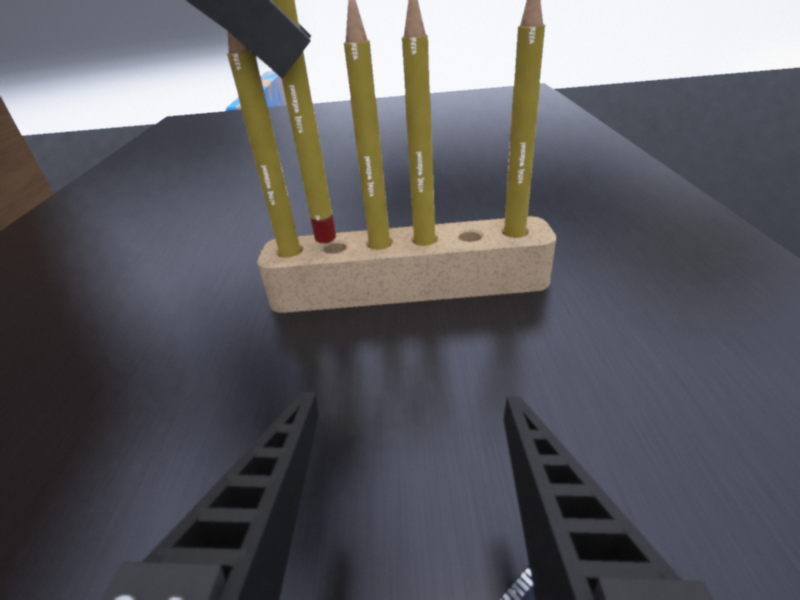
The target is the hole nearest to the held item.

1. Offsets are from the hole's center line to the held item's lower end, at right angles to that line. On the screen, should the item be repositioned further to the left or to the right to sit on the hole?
It should be repositioned further to the right.
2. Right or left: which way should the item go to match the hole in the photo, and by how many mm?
Right, 3.8 mm
